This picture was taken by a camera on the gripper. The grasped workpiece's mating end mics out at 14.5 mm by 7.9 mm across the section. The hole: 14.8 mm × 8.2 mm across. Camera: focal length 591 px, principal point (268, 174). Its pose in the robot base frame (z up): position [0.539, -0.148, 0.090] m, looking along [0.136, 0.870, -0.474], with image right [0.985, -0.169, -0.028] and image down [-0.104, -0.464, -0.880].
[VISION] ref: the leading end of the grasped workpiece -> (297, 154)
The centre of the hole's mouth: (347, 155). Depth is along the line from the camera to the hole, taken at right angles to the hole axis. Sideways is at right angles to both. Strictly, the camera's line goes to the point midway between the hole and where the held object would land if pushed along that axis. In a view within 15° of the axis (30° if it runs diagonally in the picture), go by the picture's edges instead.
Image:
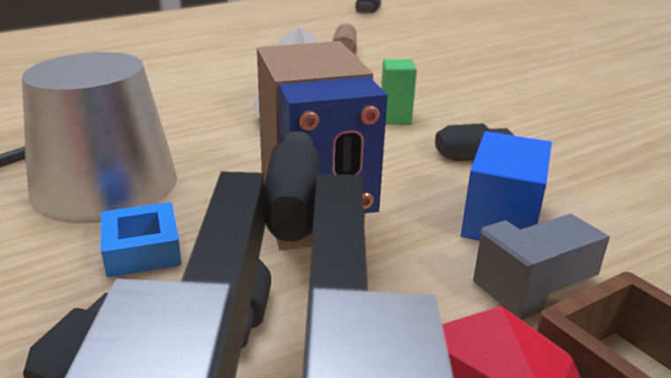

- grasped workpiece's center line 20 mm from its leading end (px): (292, 190)
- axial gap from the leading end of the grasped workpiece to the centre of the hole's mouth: 7 mm
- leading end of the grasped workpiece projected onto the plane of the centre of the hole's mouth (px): (292, 144)

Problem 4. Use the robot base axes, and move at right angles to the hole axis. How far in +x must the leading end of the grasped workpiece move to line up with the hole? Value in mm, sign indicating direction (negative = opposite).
17

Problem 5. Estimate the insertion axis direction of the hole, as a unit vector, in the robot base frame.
[0.00, 1.00, 0.00]

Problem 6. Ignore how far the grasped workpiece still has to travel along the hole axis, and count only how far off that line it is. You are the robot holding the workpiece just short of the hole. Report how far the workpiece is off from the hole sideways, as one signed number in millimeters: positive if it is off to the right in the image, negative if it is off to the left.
-13 mm

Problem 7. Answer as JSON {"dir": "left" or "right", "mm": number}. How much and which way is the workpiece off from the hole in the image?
{"dir": "left", "mm": 13}

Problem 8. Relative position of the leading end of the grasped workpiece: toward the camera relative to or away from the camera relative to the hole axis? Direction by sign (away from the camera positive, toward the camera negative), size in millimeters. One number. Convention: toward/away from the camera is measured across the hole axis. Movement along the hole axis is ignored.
-13

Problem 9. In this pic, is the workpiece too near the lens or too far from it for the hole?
Too near

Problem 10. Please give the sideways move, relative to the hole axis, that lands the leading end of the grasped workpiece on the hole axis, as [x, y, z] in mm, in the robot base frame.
[16.9, 0.0, -5.4]

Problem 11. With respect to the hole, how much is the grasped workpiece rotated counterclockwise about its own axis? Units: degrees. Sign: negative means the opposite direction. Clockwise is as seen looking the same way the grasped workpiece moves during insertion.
0

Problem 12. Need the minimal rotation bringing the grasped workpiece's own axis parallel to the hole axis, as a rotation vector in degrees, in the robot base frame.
[-1, 0, 16]

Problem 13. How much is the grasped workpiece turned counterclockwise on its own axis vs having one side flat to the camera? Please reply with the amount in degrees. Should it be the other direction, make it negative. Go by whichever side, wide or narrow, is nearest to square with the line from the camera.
7

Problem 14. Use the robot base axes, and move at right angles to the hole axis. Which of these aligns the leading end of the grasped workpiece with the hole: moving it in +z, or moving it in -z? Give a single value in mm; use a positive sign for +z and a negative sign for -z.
-5
